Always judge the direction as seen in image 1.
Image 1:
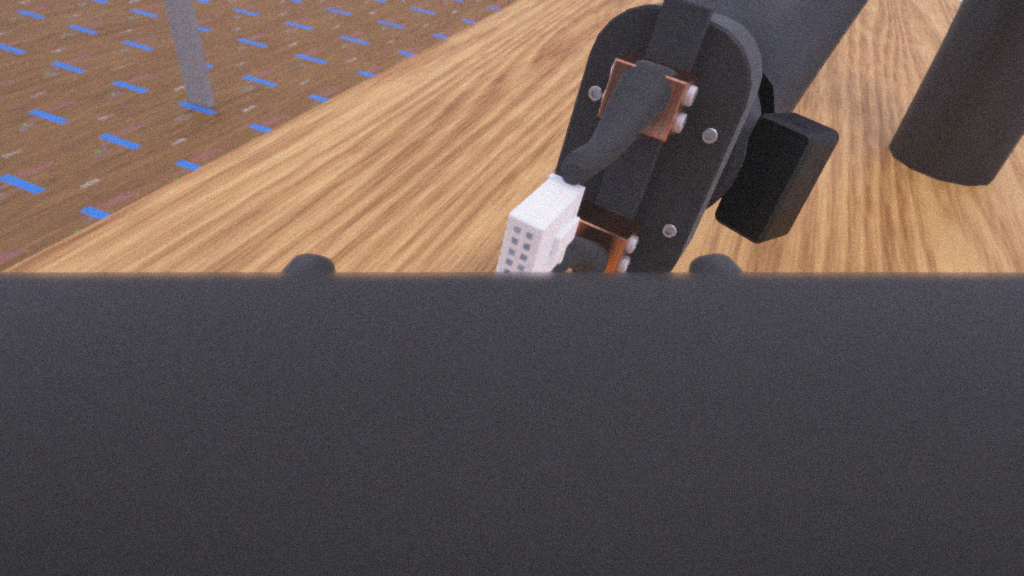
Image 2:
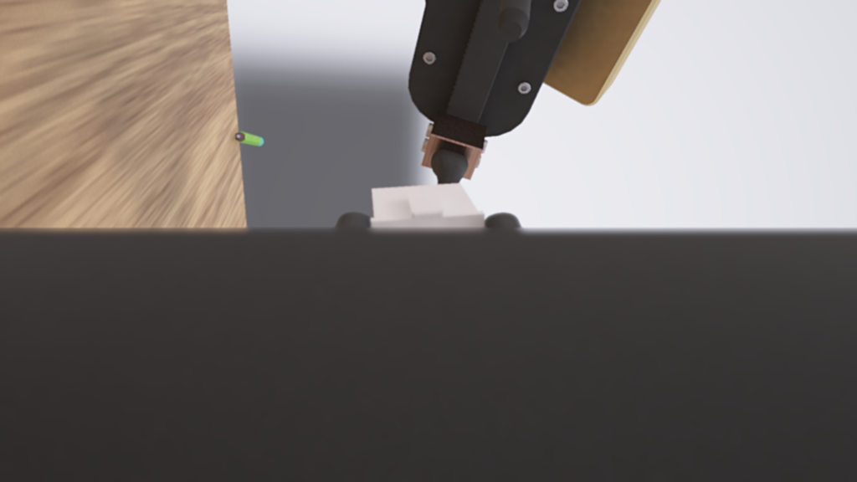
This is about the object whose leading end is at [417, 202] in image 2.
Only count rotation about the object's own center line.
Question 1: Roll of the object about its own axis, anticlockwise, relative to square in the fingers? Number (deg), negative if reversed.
-1
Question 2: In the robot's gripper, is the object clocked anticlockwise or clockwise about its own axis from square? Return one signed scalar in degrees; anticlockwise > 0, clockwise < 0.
-1
